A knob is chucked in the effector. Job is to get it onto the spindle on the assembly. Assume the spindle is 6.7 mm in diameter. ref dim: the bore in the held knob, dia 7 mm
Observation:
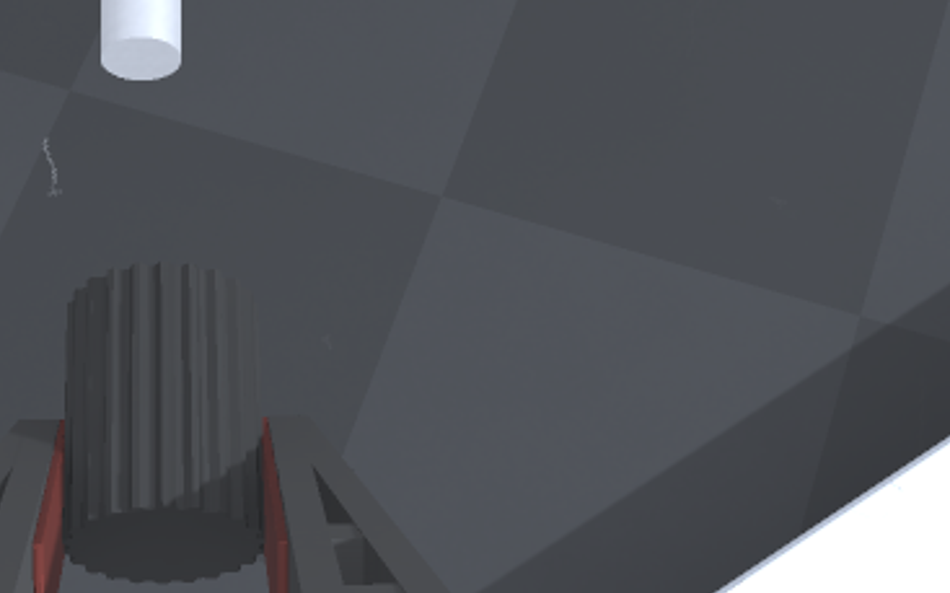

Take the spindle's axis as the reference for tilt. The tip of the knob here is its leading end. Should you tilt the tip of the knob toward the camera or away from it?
toward
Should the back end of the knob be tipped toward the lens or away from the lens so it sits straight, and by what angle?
Away from the lens, 6°
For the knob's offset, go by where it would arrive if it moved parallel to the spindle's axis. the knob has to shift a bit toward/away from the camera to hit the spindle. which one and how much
toward, 6.1 mm
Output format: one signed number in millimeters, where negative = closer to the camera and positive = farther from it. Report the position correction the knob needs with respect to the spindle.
-6.1
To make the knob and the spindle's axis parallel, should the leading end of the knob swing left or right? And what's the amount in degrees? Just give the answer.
0°
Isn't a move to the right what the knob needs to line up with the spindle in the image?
No
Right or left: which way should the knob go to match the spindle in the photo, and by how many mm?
Left, 1.7 mm
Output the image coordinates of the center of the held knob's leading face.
[162, 311]
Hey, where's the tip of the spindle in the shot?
[141, 59]
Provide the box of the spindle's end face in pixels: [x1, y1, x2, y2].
[100, 37, 181, 80]
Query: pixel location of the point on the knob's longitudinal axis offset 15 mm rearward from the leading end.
[163, 479]
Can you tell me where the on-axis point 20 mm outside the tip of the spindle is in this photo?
[141, 279]
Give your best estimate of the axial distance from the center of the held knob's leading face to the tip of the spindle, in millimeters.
20.0
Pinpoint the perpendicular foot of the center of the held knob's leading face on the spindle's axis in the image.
[141, 279]
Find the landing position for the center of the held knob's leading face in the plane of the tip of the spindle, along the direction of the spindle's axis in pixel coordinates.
[161, 97]
